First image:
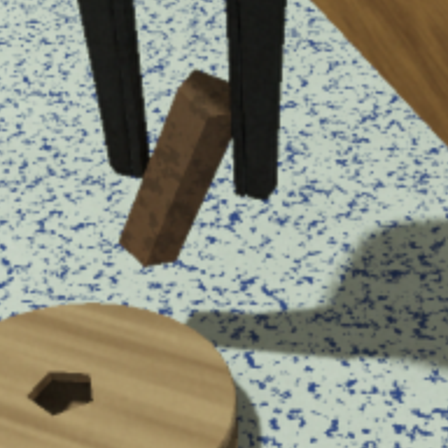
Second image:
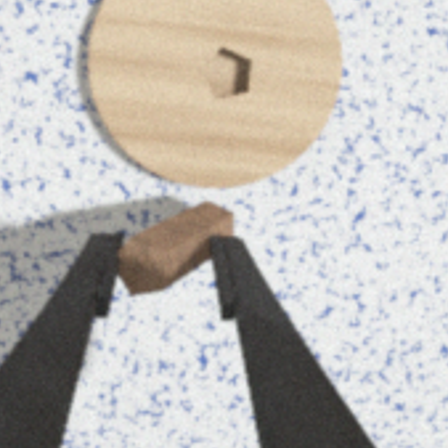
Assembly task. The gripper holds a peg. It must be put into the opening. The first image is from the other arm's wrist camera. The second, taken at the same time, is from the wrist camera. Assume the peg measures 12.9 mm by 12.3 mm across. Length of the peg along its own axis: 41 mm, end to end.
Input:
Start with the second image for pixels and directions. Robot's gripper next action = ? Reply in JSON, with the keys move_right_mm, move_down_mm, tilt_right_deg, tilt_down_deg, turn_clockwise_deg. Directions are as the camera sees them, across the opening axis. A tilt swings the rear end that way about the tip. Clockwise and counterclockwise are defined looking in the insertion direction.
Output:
{"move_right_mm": 3.5, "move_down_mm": -36.9, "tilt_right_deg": 25, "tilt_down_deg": 1, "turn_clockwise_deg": 5}
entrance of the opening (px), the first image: [62, 391]
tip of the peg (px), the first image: [148, 245]
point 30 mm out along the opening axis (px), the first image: [37, 265]
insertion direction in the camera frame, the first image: [0.04, 0.71, 0.70]
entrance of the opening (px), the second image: [227, 73]
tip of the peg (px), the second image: [213, 225]
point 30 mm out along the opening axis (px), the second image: [237, 82]
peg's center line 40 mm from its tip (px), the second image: [141, 267]
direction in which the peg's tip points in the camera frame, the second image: [0.46, -0.17, 0.87]
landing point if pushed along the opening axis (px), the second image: [211, 214]
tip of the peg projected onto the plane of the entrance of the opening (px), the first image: [153, 288]
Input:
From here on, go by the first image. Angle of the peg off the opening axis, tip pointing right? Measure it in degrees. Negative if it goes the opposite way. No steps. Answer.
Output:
-21
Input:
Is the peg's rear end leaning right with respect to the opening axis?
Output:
yes
